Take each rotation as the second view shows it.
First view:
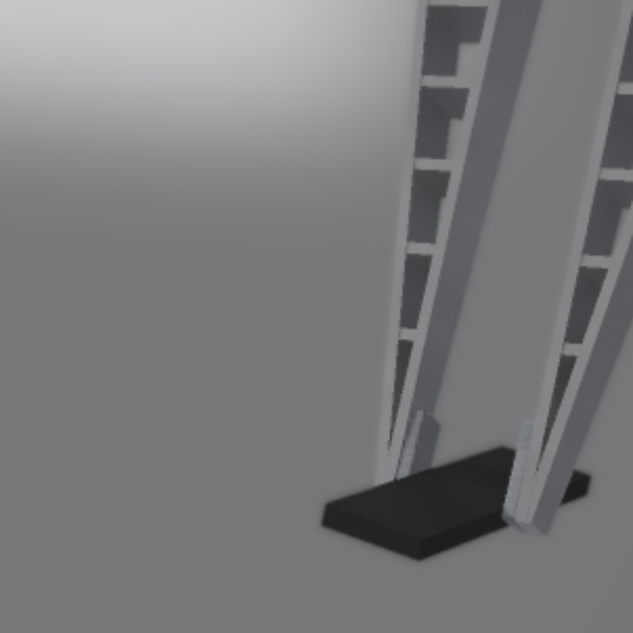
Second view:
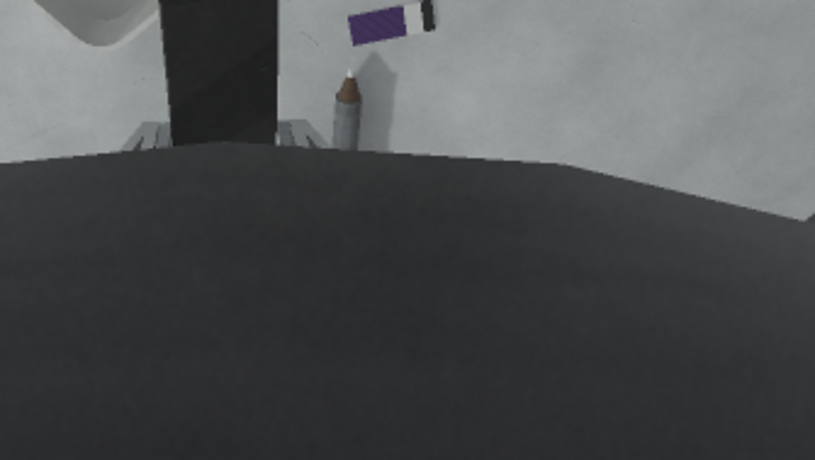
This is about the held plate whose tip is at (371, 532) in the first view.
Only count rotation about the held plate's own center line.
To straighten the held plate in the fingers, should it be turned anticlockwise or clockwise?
Clockwise
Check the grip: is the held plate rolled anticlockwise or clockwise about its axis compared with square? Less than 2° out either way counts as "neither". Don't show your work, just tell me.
Anticlockwise
